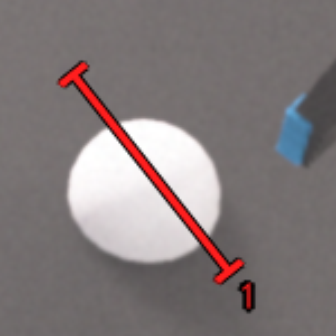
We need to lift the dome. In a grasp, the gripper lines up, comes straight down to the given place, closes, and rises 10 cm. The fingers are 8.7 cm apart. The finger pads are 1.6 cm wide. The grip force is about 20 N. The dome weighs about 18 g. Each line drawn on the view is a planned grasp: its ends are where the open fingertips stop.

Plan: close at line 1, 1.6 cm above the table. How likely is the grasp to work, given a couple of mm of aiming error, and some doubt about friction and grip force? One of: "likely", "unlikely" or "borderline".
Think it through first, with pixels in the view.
Open fingertips: (73, 74) and (229, 271)
Way in: clear.
The fingers overlap it by 0.9 cm from their tips.
They meet a corner or a slope.
That's too steep for friction to hold.
Answer: unlikely
